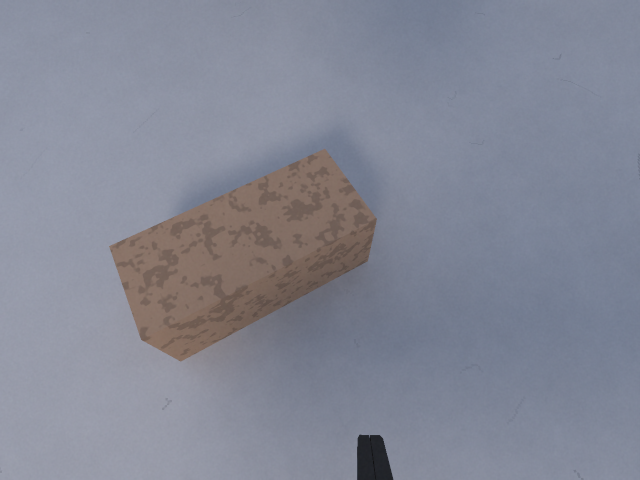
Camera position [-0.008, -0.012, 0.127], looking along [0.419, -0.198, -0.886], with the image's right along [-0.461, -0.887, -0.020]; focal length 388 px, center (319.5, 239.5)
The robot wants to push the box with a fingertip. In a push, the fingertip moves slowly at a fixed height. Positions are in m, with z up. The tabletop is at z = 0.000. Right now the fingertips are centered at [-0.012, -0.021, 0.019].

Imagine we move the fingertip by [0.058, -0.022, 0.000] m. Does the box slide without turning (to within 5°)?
No.

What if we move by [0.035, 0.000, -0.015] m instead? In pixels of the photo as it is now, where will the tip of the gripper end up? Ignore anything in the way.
[308, 332]

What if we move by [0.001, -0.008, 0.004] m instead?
[396, 416]

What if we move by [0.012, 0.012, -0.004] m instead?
[304, 418]
